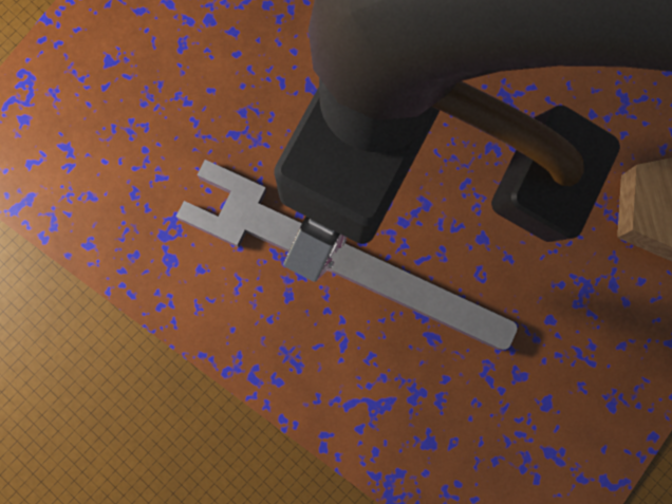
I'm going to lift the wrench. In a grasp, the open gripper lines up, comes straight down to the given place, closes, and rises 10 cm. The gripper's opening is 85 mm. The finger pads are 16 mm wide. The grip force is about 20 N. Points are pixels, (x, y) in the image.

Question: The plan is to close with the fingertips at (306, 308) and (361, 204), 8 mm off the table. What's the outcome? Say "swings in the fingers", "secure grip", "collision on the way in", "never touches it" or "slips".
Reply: secure grip
